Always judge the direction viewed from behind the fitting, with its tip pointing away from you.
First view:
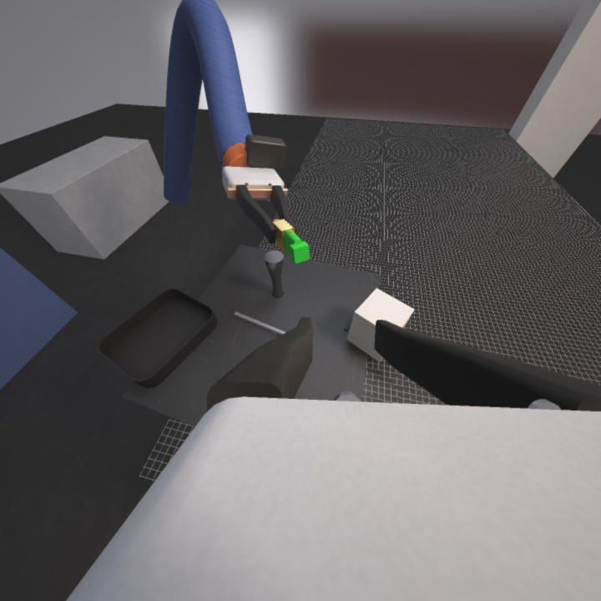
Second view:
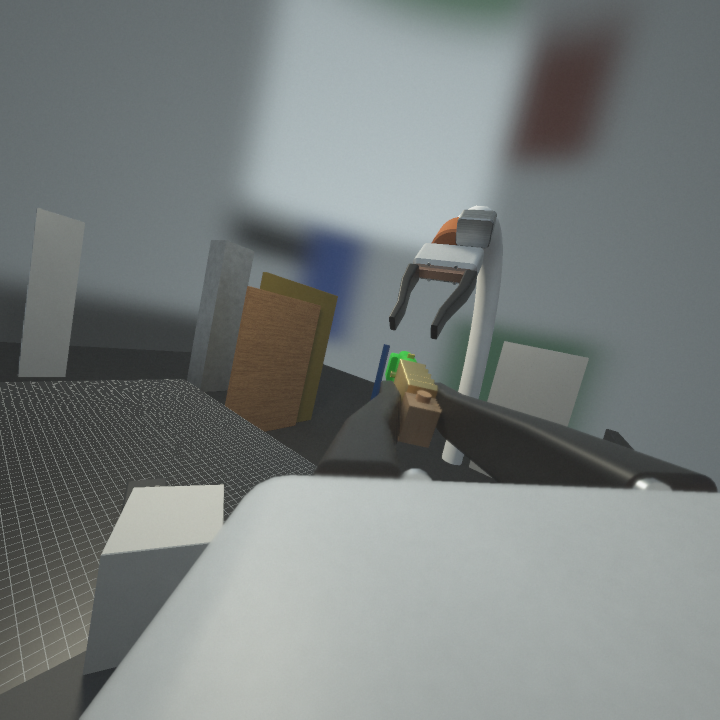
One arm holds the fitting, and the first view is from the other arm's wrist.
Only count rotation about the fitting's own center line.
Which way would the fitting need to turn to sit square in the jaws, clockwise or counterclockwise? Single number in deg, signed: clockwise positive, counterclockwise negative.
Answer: -11.3
